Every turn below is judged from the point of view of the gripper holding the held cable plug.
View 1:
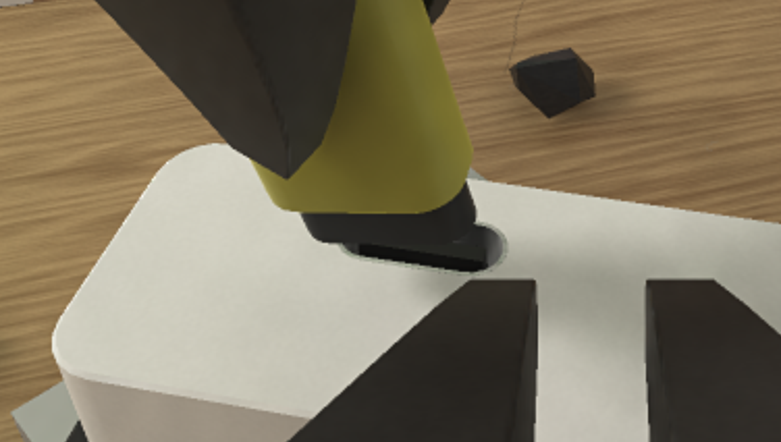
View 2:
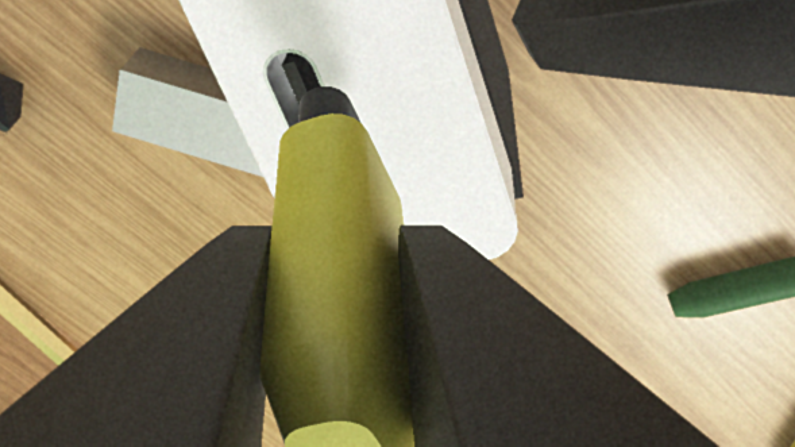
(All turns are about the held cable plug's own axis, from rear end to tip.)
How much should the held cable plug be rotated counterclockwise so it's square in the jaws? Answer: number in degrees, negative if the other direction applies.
-21.4
